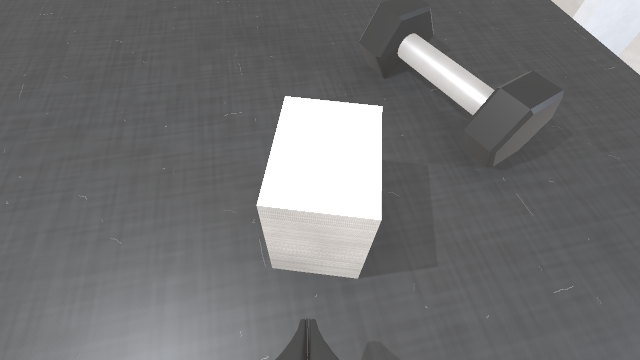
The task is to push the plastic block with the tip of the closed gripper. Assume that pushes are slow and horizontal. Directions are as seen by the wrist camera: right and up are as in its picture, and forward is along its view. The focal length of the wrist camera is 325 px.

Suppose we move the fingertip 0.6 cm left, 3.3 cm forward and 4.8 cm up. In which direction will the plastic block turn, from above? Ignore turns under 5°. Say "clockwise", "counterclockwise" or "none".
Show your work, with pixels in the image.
The push goes from (307, 336) to (298, 212).
In the image, it goes mostly up.
The center of mass is at (323, 192). Projected to the push's height, it's at (325, 173).
The push's line passes left of the center of mass.
Pushing up, left of the center of mass, turns it clockwise.
Answer: clockwise

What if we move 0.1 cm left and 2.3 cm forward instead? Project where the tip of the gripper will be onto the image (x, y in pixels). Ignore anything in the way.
(307, 312)
